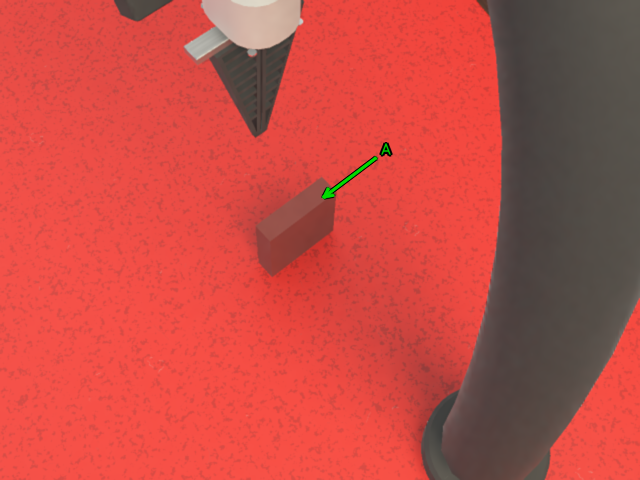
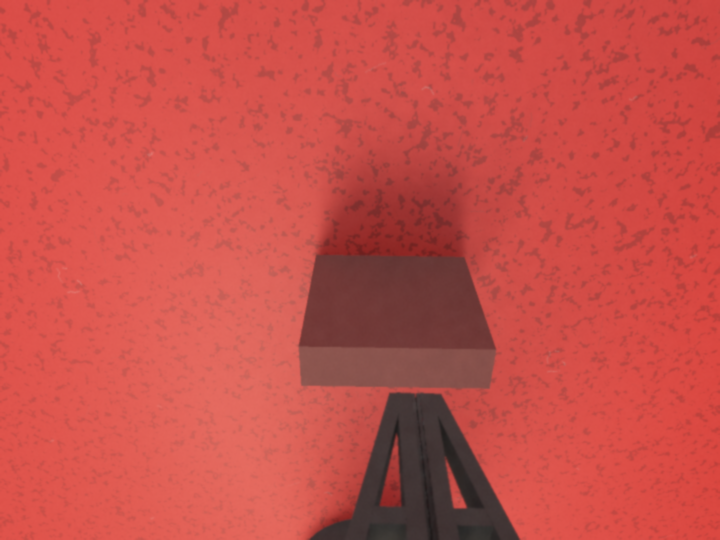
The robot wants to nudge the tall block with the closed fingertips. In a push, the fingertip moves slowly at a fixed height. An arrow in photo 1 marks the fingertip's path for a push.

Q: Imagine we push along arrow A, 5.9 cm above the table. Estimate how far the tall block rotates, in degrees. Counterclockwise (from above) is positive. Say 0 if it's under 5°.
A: 0
